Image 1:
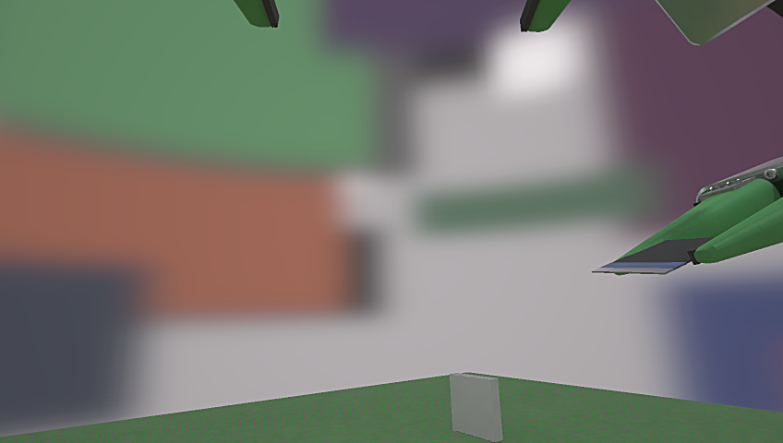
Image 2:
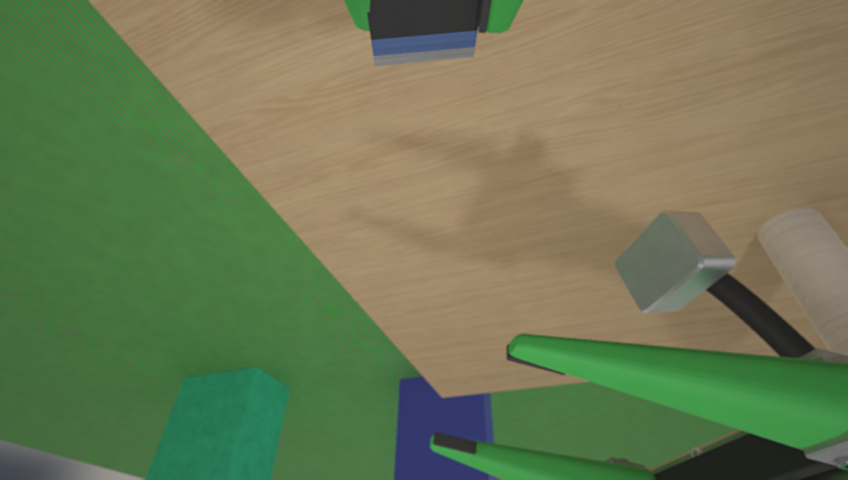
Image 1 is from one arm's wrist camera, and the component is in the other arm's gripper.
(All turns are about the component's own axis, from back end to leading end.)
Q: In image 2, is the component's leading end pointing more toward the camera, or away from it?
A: Away
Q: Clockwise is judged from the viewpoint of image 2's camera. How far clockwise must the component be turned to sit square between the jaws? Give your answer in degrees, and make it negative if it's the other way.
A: +8
